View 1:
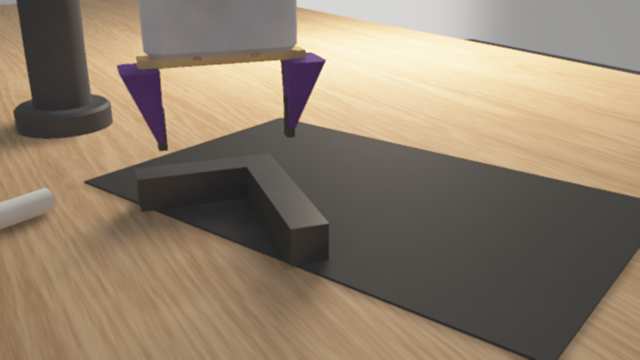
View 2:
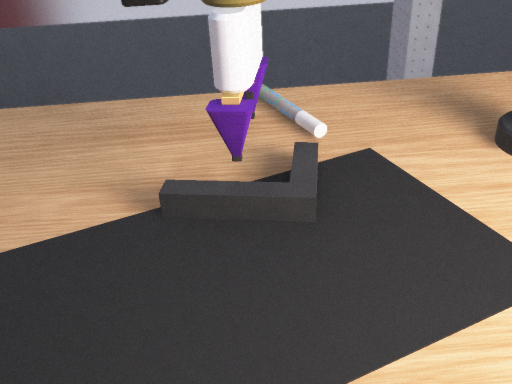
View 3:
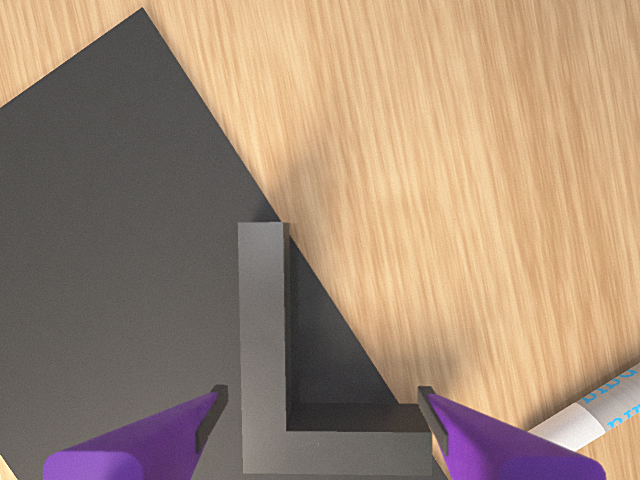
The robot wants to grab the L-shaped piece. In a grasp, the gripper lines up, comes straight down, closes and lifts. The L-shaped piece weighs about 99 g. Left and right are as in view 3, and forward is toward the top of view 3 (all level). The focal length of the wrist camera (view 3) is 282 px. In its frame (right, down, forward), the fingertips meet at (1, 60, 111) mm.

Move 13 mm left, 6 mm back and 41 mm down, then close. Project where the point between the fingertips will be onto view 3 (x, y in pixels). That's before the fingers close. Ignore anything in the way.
(299, 359)

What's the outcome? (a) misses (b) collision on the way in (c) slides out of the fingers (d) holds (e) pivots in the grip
d

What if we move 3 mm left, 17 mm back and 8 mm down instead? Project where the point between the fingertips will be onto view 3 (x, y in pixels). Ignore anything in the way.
(315, 421)
